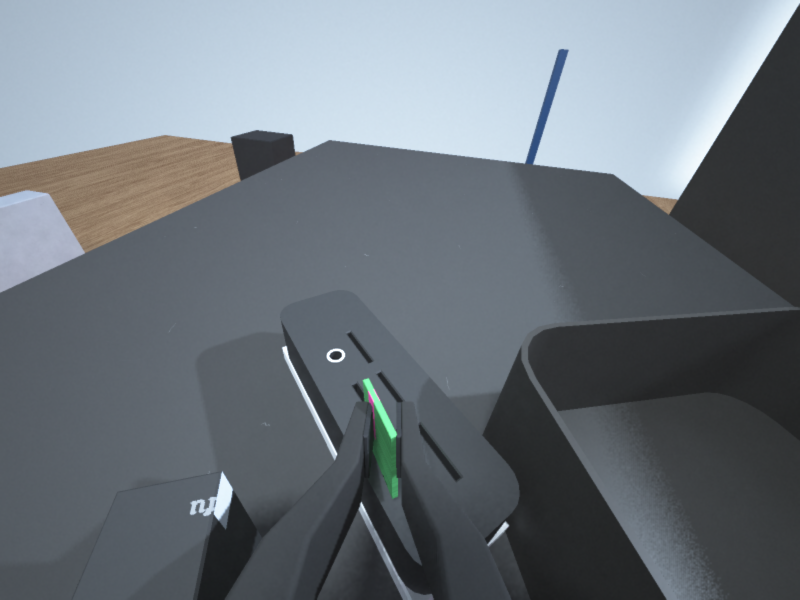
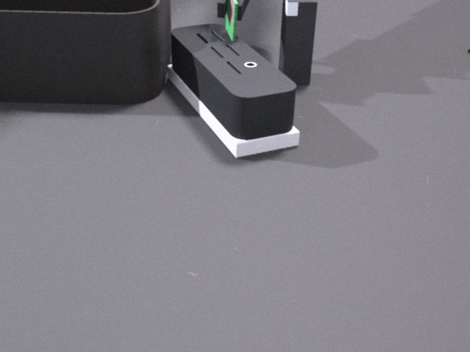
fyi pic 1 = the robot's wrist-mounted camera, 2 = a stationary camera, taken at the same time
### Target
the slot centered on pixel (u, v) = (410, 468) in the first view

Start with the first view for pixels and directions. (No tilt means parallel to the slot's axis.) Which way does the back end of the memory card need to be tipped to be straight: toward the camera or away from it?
The back end needs to be tipped toward the camera.

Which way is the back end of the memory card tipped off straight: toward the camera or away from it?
The back end is tipped away from the camera.

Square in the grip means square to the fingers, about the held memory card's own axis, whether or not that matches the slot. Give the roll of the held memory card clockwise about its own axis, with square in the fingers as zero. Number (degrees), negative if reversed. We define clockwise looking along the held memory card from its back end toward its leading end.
-25

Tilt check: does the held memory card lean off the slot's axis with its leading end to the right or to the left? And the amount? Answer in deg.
right, 5 deg

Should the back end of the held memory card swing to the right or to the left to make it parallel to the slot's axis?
right

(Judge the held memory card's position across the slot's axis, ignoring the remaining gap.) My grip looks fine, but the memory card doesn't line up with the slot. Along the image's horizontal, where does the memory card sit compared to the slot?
To the left of it.

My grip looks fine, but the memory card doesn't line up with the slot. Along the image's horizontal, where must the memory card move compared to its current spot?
To the right of it.

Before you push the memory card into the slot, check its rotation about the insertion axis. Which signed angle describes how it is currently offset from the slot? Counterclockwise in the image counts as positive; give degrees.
-10°

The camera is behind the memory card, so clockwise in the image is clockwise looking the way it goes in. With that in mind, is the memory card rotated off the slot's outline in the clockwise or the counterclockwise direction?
It's rotated off in the clockwise direction.

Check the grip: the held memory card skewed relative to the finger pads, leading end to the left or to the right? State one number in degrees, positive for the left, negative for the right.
0

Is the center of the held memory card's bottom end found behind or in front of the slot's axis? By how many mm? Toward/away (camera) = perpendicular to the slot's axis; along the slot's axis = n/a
in front, 2 mm

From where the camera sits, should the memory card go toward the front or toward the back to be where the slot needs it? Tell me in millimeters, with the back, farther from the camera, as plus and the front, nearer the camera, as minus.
+2 mm
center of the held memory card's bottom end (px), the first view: (381, 465)
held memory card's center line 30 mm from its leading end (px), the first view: (378, 409)
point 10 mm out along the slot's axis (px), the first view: (412, 454)
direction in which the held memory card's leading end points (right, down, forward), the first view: [0.00, 0.86, 0.51]
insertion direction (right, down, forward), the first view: [-0.07, 0.79, 0.60]
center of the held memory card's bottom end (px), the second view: (230, 34)
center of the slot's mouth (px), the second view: (217, 35)
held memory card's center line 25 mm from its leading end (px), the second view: (232, 5)
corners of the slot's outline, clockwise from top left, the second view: (210, 31), (213, 30), (224, 40), (221, 41)
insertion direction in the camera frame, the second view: [-0.02, 0.85, 0.53]
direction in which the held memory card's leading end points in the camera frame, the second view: [-0.07, 0.78, 0.63]
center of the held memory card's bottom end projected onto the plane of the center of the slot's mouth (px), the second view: (230, 36)
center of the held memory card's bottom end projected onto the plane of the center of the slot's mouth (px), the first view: (381, 467)
